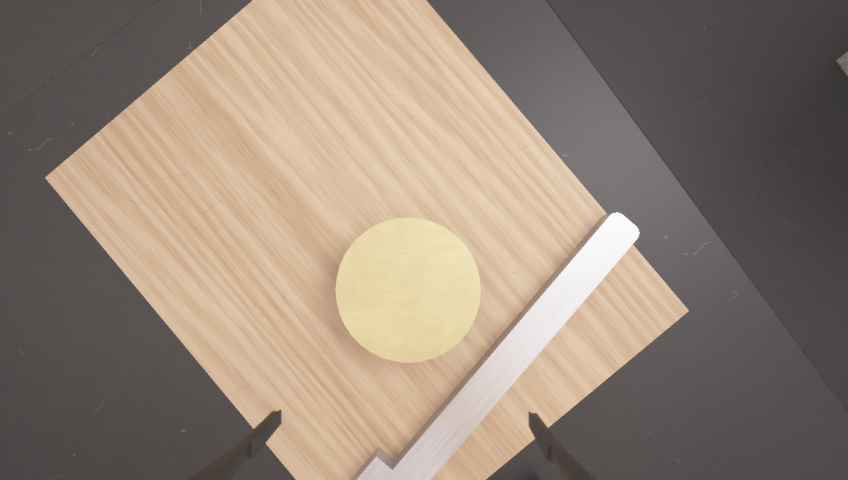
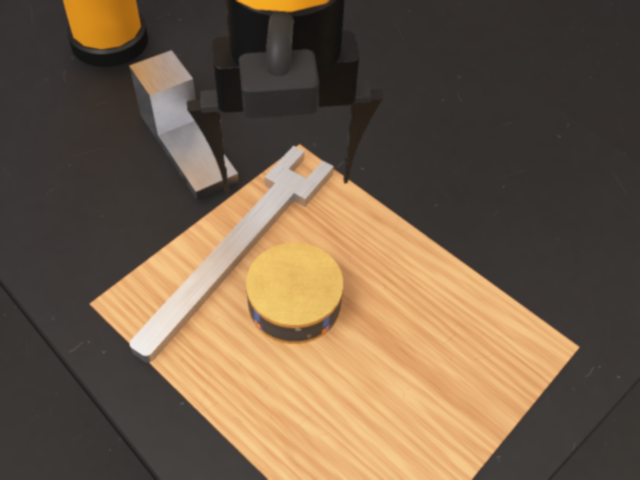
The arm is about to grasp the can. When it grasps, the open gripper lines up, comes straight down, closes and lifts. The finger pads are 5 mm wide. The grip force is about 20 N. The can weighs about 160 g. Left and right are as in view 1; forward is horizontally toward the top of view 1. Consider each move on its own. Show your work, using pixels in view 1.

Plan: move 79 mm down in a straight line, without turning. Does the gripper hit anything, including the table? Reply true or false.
Path of the gripper's tip: [404, 417] to [412, 358]
Height above the table: 122 mm to 44 mm
Nothing is in the way.
Answer: false

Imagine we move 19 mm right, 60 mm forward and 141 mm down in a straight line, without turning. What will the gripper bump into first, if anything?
Path of the gripper's tip: [404, 417] to [442, 249]
Height above the table: 122 mm to -18 mm
After 97 mm, a finger hits the can at [353, 293].
Answer: The can

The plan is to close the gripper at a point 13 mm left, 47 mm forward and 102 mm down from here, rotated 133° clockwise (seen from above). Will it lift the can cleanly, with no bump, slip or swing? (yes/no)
Open fingertips: [342, 327] and [444, 217]
Their height above the table: 20 mm
Way in: clear.
The fingers overlap it by 15 mm from their tips.
Width at the pads: 81 mm
Once gripped, the pads press on it about 15° from head-on.
Weight: about 160 g
Center of mass: [409, 286], 14 mm horizontally from the middle of where it's gripped
The pads can hold that.
Answer: yes

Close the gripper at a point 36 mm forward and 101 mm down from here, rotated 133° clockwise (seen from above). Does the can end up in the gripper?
Open fingertips: [362, 344] and [464, 234]
Their height above the table: 21 mm
Way in: clear.
The fingers overlap it by 14 mm from their tips.
Width at the pads: 84 mm
Once gripped, the pads press on it head-on.
Weight: about 160 g
Center of mass: [409, 286], 3 mm horizontally from the middle of where it's gripped
The pads can hold that.
Answer: Yes.

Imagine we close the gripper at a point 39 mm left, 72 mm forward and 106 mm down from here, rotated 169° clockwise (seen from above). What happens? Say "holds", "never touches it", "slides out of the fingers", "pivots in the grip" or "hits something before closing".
Open fingertips: [279, 244] and [424, 217]
Their height above the table: 17 mm
Way in: a finger hits the can at [425, 220].
Answer: hits something before closing

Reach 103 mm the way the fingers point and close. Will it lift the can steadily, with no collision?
Open fingertips: [339, 347] and [489, 348]
Their height above the table: 19 mm
Way in: clear.
The fingers overlap it by 16 mm from their tips.
They meet a corner or a slope.
That's too steep for friction to hold.
Answer: No

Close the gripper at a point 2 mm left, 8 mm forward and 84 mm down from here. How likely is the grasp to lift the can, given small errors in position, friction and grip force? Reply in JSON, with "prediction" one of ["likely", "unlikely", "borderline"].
Open fingertips: [328, 341] and [490, 341]
Their height above the table: 39 mm
Way in: clear.
Between the pads: nothing. They close 4 mm short of it.
Answer: {"prediction": "unlikely"}

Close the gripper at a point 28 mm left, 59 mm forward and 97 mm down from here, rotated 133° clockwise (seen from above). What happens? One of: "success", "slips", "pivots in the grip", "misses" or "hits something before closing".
Open fingertips: [316, 308] and [420, 197]
Their height above the table: 25 mm
Way in: clear.
The fingers overlap it by 10 mm from their tips.
They meet a corner or a slope.
That's too steep for friction to hold.
Answer: slips
